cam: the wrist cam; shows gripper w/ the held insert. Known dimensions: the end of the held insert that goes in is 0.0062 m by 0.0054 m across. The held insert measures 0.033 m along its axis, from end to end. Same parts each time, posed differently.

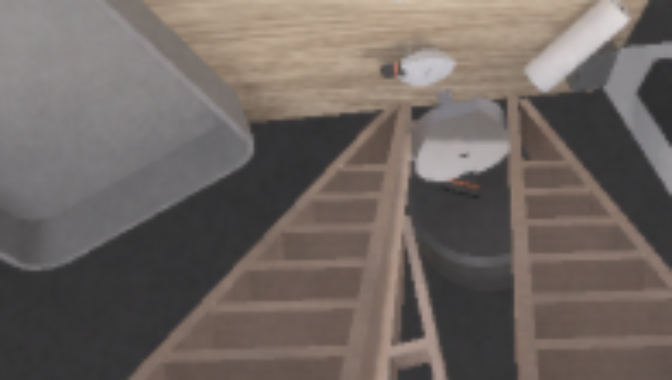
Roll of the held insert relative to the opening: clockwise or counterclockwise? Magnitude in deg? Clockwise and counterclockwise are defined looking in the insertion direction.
Counterclockwise, 3 degrees

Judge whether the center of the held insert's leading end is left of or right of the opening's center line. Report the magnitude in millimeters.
Right, 0.1 mm

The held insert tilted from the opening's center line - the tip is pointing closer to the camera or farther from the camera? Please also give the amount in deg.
Farther, 2 degrees
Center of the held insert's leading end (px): [464, 184]
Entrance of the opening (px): [463, 183]
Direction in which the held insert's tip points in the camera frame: [-0.03, 0.46, 0.89]

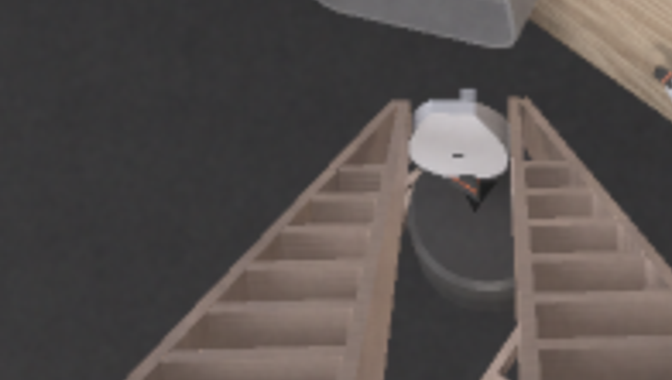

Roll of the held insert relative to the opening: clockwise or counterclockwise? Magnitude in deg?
Counterclockwise, 30 degrees

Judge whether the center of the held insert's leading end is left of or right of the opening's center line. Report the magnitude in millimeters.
Left, 1.0 mm

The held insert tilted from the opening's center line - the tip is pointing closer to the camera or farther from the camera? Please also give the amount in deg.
Closer, 1 degree
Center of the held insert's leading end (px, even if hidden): [470, 187]
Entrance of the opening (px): [476, 190]
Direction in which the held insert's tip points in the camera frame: [0.03, 0.48, 0.87]

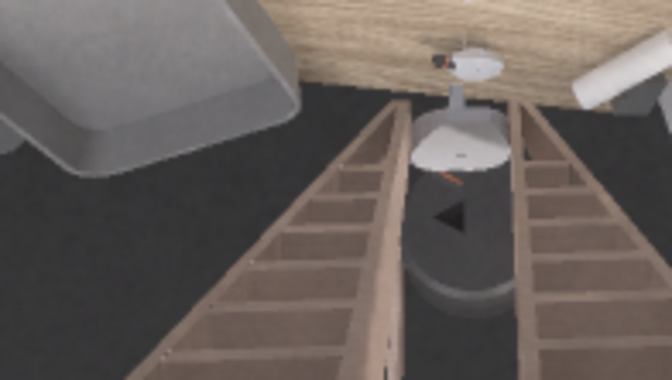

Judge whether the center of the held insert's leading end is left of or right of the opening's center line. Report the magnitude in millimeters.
Right, 0.2 mm

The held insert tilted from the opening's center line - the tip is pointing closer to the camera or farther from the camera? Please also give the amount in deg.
Farther, 6 degrees
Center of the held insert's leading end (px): [449, 176]
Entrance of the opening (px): [454, 216]
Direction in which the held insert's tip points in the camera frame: [-0.17, 0.39, 0.90]

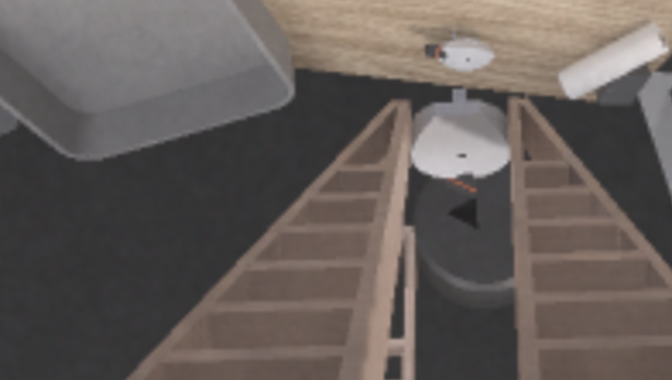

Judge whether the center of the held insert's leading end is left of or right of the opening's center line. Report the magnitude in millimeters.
Left, 0.3 mm

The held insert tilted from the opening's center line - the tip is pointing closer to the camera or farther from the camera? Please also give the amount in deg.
Closer, 2 degrees
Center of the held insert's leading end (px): [465, 186]
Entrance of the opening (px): [466, 212]
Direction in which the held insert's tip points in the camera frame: [-0.02, 0.48, 0.88]

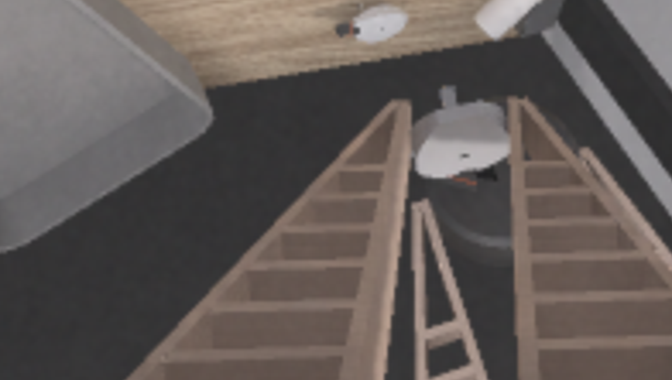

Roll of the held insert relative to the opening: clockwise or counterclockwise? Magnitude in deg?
Clockwise, 5 degrees

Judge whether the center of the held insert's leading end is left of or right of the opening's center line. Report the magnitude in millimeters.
Left, 3.6 mm

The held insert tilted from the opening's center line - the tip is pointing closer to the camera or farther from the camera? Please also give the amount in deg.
0 degrees
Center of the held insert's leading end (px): [463, 180]
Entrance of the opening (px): [481, 167]
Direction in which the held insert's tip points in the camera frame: [-0.04, 0.42, 0.90]

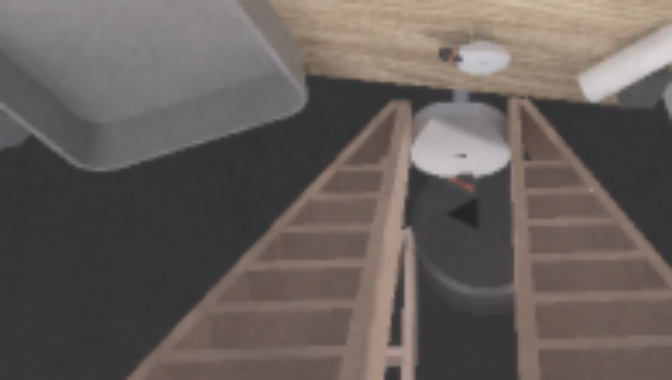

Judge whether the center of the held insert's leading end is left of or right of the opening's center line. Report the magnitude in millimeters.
0.0 mm

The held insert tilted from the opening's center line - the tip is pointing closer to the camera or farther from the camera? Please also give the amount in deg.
0 degrees
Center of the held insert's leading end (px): [465, 184]
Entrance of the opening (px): [467, 213]
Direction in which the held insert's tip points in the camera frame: [-0.03, 0.46, 0.89]

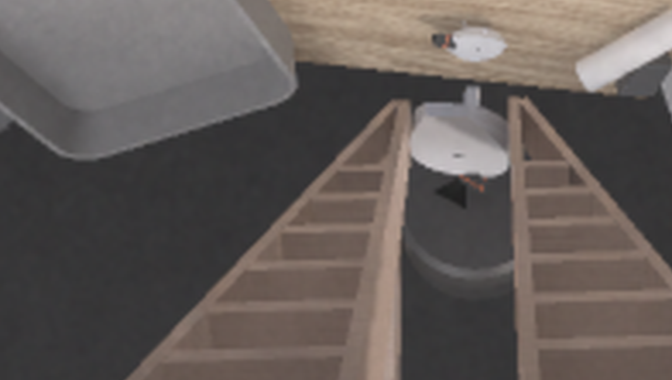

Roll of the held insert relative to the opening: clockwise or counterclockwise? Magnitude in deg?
Clockwise, 8 degrees

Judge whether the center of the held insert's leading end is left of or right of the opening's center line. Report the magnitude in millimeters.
Right, 4.7 mm
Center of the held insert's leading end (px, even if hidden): [479, 183]
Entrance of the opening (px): [455, 191]
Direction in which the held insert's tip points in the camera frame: [0.10, 0.46, 0.88]

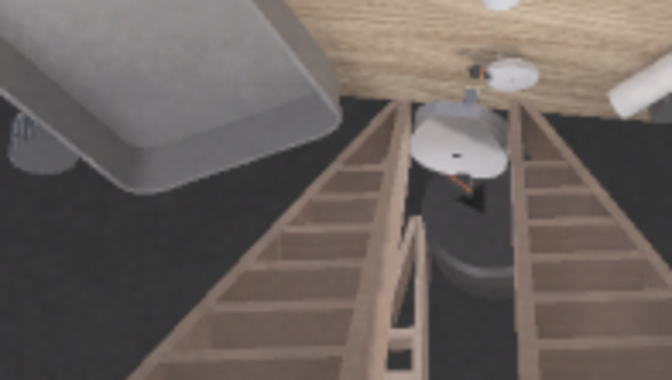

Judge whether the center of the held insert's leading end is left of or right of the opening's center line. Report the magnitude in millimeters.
Left, 1.3 mm

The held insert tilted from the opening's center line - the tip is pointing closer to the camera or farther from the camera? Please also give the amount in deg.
Farther, 3 degrees
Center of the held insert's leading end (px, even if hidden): [465, 184]
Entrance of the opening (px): [475, 198]
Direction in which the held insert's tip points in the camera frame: [-0.03, 0.46, 0.89]
